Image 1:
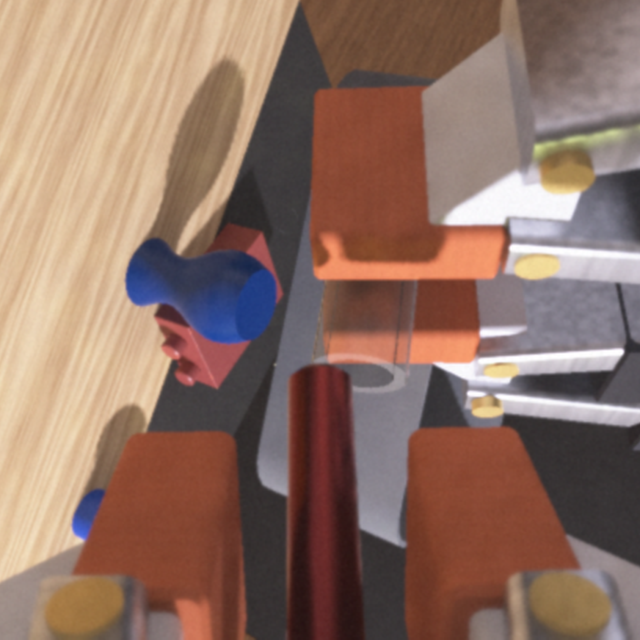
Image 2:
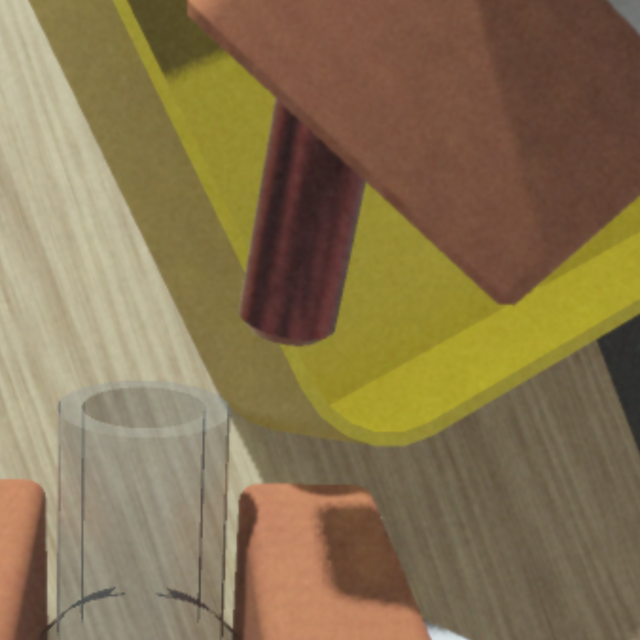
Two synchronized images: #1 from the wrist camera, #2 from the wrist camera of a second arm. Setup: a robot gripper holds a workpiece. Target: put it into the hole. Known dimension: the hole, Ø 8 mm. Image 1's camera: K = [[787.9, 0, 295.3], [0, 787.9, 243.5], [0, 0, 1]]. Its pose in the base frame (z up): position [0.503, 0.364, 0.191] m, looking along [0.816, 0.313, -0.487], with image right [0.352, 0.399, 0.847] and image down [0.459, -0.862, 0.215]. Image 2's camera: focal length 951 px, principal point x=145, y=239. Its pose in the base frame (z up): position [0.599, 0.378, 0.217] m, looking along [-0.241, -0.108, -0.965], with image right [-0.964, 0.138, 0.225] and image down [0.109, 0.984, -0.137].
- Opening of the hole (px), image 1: x=358, y=374
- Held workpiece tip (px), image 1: x=320, y=374
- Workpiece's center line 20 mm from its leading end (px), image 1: x=324, y=579
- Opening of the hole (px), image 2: x=143, y=406
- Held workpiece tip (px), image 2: x=284, y=329
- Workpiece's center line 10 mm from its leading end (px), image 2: x=311, y=188
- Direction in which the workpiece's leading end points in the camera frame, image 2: [-0.13, 0.94, 0.33]
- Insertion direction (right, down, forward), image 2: [-0.02, 0.99, 0.16]
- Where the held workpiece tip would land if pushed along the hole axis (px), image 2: x=282, y=392
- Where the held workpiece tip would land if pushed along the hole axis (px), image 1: x=326, y=335
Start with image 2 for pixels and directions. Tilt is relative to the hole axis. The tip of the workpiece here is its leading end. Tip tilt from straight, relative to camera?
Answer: 10° away from the camera.
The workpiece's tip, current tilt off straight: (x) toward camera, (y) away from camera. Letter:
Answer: y
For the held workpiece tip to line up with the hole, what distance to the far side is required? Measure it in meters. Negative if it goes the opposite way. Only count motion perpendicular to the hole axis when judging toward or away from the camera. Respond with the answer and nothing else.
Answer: -0.0040
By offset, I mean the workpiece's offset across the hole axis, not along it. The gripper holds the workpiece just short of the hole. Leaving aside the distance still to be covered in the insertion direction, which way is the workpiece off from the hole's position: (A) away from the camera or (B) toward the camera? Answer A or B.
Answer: A
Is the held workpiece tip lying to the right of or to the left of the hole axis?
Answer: Right
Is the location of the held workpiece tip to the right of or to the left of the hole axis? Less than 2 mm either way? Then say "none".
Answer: Right
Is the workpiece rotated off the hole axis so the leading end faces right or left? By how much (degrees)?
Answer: Left, 7°
